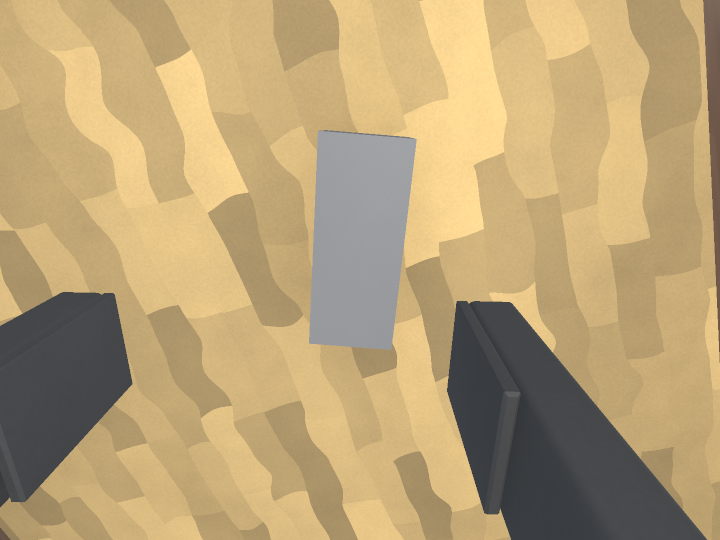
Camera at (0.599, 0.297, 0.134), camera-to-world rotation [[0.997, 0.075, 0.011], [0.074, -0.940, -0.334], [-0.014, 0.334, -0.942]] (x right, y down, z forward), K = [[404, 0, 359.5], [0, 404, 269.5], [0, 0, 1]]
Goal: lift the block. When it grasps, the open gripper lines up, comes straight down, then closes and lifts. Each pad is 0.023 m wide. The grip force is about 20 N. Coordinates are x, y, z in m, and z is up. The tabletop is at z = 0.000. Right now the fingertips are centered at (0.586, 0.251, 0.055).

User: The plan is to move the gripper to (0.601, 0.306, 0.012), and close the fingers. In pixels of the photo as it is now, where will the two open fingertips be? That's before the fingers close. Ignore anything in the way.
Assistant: (246, 90) and (506, 95)

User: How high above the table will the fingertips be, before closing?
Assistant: 0.012 m

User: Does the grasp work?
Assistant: No.

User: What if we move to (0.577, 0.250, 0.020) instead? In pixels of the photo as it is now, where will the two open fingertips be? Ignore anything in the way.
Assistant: (161, 281) and (398, 287)

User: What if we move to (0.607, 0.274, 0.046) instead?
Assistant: (231, 235) and (554, 242)
